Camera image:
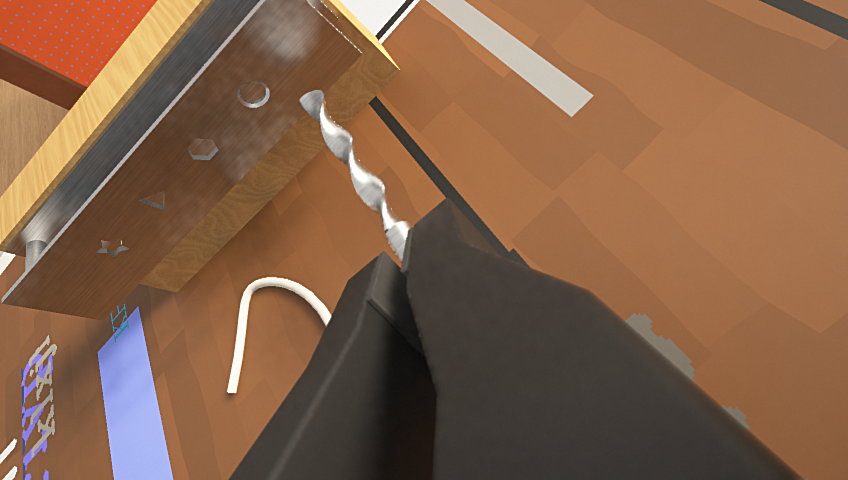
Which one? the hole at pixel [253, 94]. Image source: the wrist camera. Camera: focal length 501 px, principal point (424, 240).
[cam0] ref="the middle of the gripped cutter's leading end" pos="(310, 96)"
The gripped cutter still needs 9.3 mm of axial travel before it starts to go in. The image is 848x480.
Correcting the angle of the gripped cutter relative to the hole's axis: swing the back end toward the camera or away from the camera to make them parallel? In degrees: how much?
toward, 9°

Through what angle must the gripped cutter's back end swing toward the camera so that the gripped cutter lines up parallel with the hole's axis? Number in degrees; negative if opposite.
9

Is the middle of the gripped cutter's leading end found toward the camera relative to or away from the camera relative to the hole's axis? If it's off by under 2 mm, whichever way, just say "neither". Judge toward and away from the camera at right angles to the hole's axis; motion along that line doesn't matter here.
neither

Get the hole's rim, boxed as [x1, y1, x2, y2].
[240, 82, 266, 105]

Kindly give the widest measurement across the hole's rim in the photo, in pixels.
27 px

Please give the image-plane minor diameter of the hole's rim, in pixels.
22 px

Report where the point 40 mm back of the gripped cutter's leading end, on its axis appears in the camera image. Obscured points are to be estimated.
(394, 225)

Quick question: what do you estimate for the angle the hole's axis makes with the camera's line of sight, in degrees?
34°

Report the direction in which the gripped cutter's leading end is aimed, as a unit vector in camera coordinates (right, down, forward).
[-0.51, -0.76, 0.41]

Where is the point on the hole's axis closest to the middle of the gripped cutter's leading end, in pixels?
(263, 116)

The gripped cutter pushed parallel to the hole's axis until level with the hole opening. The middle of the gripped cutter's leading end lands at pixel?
(299, 74)

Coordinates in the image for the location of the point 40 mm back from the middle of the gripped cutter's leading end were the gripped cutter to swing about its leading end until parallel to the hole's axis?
(372, 215)
